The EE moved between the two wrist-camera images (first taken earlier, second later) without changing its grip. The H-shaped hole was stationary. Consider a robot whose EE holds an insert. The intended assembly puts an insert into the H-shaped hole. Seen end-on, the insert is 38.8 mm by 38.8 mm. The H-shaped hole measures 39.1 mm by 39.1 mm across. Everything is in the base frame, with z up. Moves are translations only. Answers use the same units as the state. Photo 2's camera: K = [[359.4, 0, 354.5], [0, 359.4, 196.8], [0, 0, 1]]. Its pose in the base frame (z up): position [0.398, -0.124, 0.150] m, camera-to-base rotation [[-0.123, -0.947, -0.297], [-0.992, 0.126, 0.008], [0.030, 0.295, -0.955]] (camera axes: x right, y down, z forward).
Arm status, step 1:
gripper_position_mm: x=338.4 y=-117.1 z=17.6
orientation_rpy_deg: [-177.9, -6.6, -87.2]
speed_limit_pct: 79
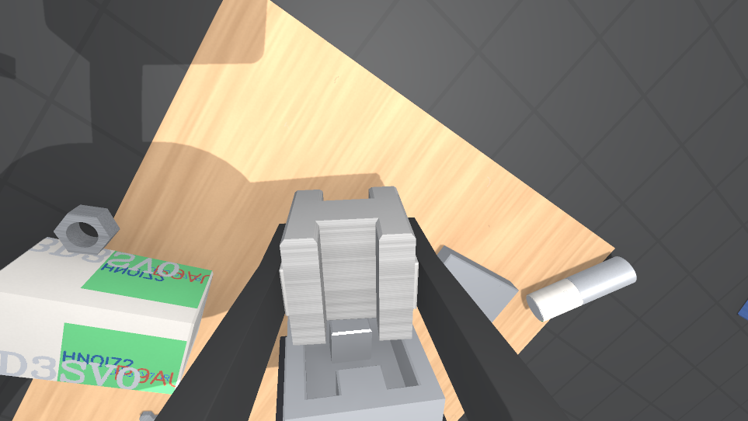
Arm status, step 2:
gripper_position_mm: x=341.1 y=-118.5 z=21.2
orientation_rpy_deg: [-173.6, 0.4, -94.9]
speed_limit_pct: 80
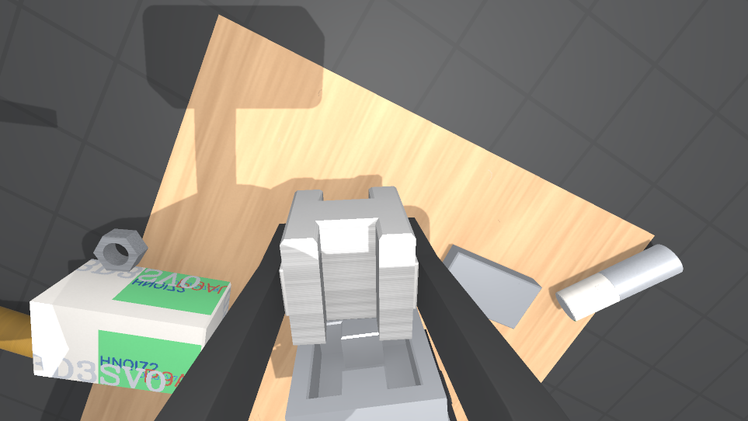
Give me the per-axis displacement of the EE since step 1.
x=2.7 y=-1.4 z=3.6
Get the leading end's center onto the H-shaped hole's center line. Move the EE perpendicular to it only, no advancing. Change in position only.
x=0.0 y=-1.5 z=-0.8
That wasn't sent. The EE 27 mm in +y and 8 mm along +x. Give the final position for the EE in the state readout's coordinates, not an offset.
x=349.1 y=-91.5 z=21.2
